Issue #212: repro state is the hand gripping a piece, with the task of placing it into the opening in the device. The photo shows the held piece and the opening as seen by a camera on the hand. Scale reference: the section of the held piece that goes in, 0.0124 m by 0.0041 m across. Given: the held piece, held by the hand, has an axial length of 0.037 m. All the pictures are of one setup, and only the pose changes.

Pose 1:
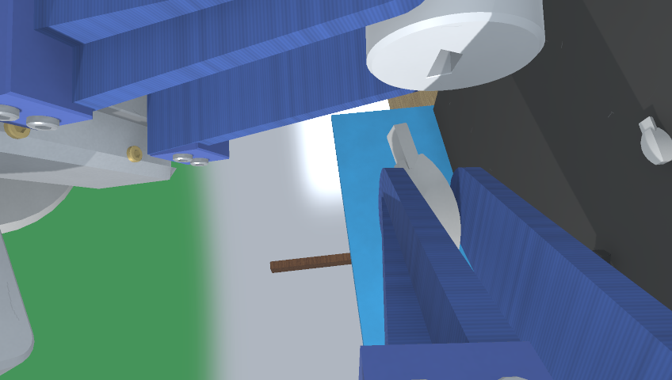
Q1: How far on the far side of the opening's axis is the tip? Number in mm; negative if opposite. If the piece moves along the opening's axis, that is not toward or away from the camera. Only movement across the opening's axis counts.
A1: 33
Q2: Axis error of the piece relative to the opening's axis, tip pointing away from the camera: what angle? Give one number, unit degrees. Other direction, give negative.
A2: -4.2
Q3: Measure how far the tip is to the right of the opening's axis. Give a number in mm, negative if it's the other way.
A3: -12
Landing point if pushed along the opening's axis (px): (396, 116)
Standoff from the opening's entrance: 3 mm

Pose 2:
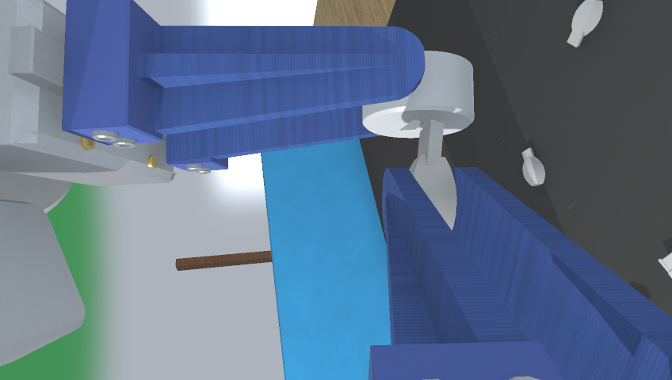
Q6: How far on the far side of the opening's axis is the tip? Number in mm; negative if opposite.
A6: -9
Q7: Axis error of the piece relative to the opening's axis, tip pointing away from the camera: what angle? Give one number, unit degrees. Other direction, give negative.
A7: 2.3
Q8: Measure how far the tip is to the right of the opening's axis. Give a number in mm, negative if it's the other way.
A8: 6
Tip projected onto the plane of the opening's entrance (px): (432, 117)
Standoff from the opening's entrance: 3 mm

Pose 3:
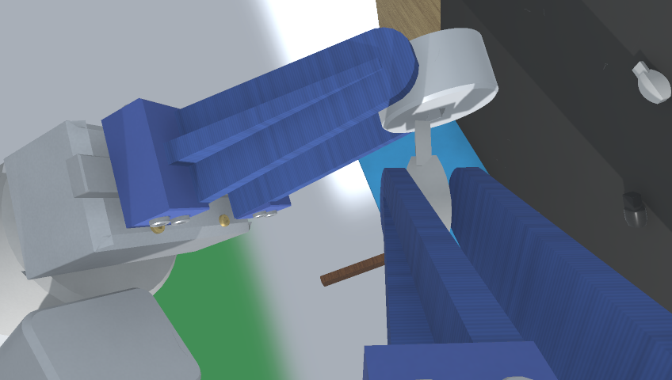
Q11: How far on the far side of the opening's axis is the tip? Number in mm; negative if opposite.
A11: -3
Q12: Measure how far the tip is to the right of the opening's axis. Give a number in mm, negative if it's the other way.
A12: -4
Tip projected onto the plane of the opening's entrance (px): (419, 117)
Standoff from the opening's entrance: 2 mm

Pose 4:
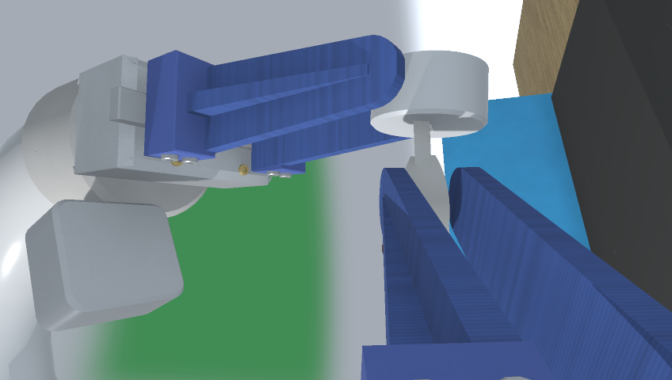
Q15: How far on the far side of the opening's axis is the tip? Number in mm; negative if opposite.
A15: -5
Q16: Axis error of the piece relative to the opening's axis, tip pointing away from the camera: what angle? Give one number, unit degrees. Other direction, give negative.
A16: 1.5
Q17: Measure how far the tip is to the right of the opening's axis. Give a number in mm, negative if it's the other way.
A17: -1
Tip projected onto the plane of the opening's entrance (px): (422, 123)
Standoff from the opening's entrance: 1 mm

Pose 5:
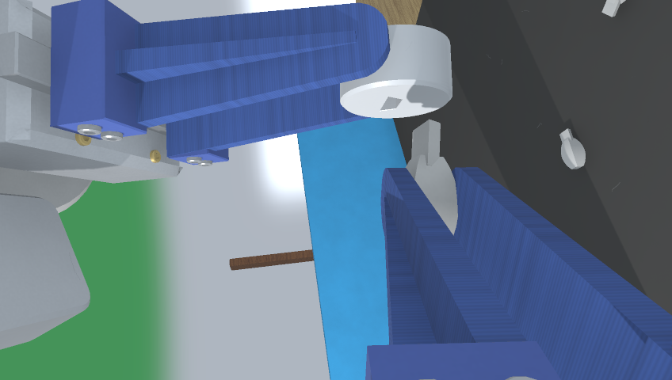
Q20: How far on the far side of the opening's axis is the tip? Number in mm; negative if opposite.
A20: -6
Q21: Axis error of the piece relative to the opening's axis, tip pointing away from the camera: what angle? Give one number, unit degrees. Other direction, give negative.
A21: 1.4
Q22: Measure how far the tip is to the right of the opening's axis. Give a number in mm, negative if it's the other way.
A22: 10
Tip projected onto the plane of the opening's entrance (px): (426, 95)
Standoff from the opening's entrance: 9 mm

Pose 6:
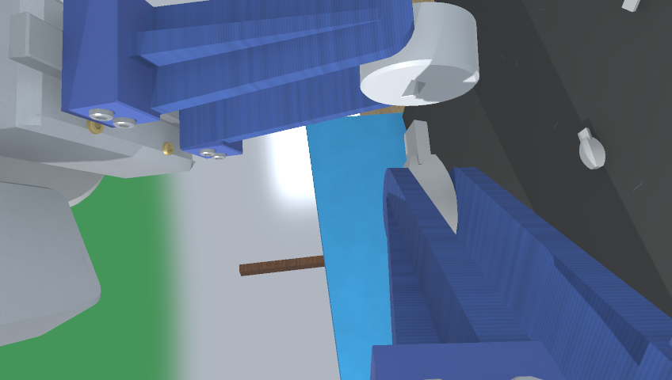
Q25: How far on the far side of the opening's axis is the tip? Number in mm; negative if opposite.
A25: 0
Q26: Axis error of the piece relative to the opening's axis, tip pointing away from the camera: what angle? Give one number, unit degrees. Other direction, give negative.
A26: 3.0
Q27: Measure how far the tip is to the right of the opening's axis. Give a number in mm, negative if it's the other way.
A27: 0
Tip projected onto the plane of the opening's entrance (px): (414, 89)
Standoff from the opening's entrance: 11 mm

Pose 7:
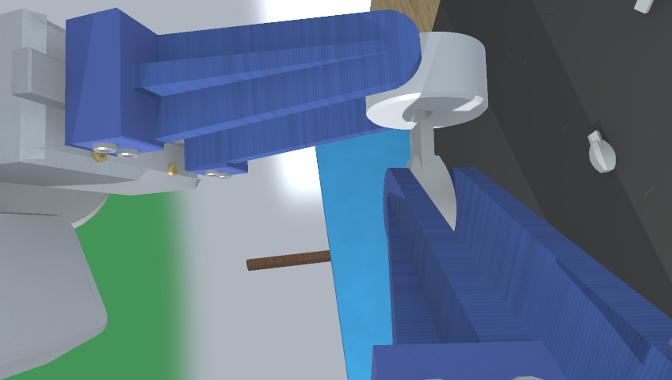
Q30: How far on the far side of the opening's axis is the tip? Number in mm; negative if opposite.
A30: 0
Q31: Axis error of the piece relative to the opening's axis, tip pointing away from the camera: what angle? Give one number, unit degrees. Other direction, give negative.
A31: -0.3
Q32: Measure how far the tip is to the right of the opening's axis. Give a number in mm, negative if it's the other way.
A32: 0
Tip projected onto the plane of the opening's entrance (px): (421, 116)
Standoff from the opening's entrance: 3 mm

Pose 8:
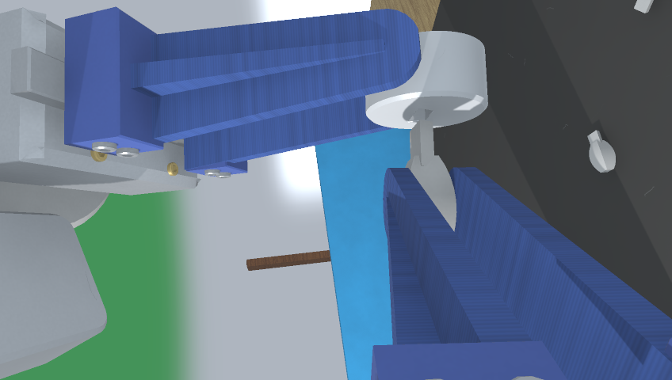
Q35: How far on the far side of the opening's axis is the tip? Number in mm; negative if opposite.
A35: 0
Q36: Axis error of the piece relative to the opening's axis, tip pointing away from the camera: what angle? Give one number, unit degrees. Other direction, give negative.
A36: 0.0
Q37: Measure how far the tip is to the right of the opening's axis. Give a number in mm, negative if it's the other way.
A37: 0
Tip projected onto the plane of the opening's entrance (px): (421, 115)
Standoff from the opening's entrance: 3 mm
